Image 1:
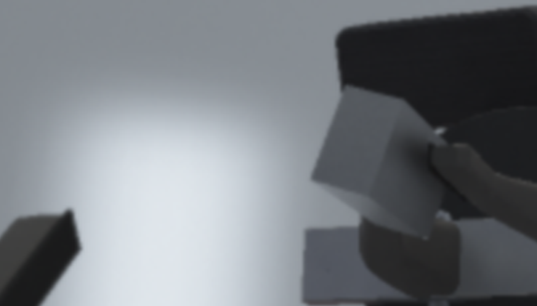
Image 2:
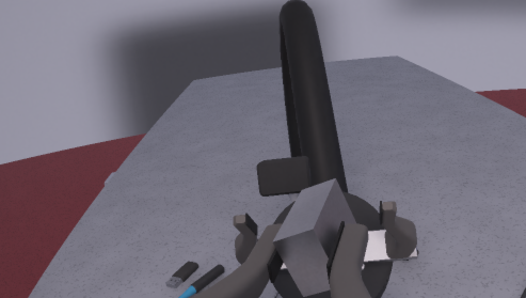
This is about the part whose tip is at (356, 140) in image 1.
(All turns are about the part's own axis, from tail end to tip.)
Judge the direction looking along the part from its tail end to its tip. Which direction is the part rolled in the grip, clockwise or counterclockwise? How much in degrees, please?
Counterclockwise, 19 degrees
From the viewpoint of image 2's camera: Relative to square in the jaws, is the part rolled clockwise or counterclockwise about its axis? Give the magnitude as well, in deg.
Counterclockwise, 19 degrees
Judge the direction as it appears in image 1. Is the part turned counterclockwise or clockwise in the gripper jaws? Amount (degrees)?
Clockwise, 19 degrees
